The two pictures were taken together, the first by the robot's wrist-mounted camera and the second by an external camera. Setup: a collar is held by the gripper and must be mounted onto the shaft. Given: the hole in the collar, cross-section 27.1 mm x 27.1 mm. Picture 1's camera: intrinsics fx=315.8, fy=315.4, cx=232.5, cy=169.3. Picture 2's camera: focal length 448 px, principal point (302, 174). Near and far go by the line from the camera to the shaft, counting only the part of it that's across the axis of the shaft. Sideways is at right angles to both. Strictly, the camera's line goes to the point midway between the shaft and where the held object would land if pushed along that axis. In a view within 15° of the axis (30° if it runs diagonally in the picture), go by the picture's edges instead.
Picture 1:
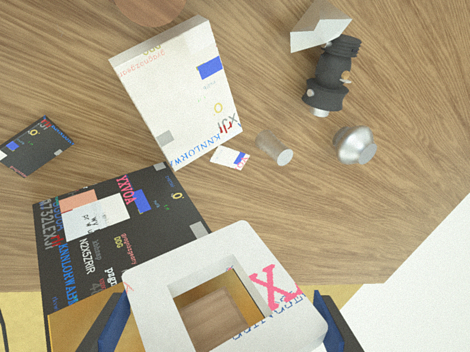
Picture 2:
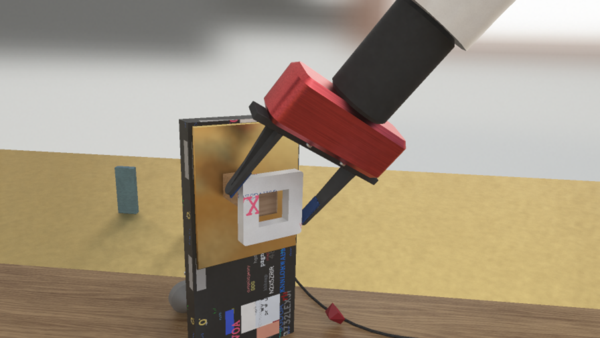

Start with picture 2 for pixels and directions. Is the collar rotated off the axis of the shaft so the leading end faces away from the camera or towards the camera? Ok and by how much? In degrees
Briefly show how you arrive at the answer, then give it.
If it were straight, the collar would be seen about 35° from end-on
It's seen about 35° from end-on
Its rear end leans 35 - 35 = 0°
Final answer: 0 degrees
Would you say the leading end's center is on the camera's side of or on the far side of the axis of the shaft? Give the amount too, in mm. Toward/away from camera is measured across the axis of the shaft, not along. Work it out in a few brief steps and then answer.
Picture 2: leading end at (267, 204), shaft at (267, 203)
Picture 1: leading end at (219, 312), shaft at (212, 319)
Let g be the gap along the axis, d the offset away from picture 2's camera, and s the offset downward in picture 2
s ≈ 0.4 mm
In picture 2 it looks 1.0 mm out along the axis: 0.57 g + 0.82 d = 1.0
In picture 1 it looks 2.5 mm across the axis (right is positive): -0.97 d + 0.25 s = 2.5
Solving: g = 5.3 mm, d = -2.5 mm
Final answer: 2.5 mm to the camera's side
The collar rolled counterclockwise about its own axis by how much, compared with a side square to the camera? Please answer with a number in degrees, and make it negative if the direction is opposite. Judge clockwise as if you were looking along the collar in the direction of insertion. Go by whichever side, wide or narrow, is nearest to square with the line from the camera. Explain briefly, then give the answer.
Across its leading end, its midline runs from (267, 235) to (268, 172)
Square to the camera, that would run from (250, 233) to (284, 175)
So it's rolled about 35° counterclockwise
Final answer: 35
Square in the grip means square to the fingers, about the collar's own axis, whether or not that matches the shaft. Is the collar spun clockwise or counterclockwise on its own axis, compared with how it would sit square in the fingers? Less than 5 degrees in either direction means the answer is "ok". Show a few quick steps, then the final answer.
Across its leading end, its midline runs from (267, 235) to (268, 172)
Square in the fingers, that would run from (253, 234) to (282, 174)
So it's rolled about 29° counterclockwise
Final answer: Counterclockwise
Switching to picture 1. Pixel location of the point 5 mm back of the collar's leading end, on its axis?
(218, 305)
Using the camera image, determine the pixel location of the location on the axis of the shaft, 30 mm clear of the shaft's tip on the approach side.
(208, 274)
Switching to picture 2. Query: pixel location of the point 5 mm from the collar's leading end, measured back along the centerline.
(271, 206)
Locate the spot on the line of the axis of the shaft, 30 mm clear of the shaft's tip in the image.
(286, 214)
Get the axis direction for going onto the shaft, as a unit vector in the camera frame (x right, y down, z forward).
[-0.56, -0.24, 0.80]
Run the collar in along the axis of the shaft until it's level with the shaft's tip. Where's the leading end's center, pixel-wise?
(264, 202)
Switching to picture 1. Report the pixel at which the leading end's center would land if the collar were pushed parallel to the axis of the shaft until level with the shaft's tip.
(219, 319)
